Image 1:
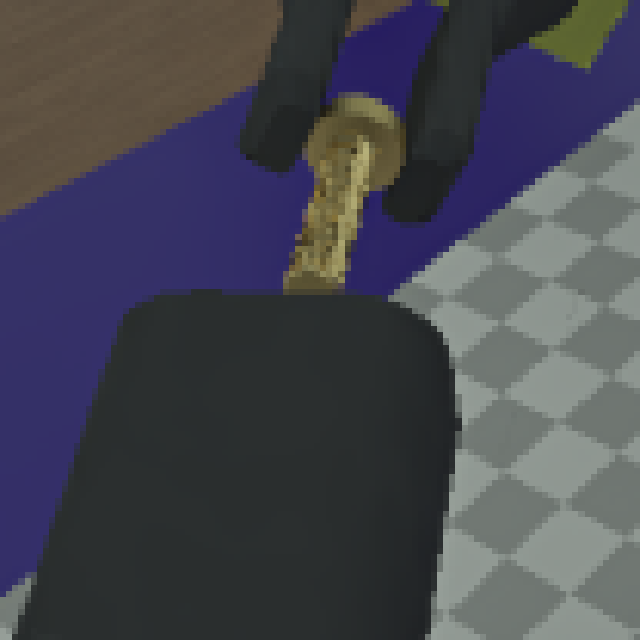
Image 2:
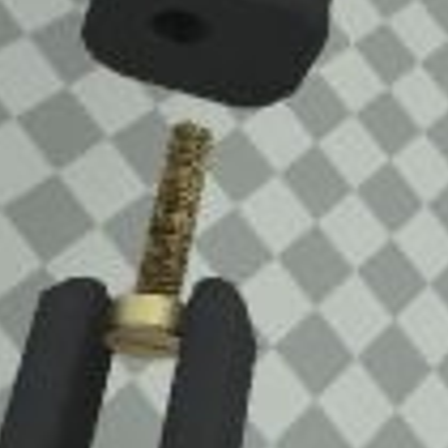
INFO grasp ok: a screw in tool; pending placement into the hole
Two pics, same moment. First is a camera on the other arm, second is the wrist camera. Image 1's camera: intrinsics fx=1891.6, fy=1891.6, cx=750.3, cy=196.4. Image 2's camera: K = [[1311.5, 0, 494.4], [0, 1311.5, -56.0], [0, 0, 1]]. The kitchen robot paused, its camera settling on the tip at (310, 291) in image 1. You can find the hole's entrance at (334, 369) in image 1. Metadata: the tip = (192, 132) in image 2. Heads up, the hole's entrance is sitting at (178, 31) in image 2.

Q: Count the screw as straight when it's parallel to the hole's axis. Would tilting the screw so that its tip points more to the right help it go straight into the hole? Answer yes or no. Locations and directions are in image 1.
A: yes
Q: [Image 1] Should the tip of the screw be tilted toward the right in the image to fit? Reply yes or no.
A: yes
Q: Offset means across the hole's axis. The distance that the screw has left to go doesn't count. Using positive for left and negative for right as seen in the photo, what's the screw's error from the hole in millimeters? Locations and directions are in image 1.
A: +2.7 mm
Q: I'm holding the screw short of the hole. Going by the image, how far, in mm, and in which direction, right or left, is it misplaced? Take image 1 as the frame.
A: 2.7 mm, left
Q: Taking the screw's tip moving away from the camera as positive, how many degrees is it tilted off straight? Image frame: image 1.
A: -7.4°
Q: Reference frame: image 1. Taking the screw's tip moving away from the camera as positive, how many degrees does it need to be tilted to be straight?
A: 7.4°
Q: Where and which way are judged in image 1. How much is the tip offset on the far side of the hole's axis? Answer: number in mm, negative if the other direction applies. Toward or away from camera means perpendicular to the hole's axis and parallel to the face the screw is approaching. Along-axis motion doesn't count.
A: 3.0
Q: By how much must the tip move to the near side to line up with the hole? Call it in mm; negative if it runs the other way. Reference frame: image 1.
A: 3.0
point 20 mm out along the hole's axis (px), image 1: (379, 164)
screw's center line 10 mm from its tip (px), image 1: (336, 206)
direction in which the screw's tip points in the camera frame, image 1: [-0.01, 0.59, -0.81]
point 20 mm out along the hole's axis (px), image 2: (140, 213)
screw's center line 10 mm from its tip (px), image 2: (170, 234)
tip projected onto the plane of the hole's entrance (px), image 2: (206, 55)
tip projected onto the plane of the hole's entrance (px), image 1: (286, 390)
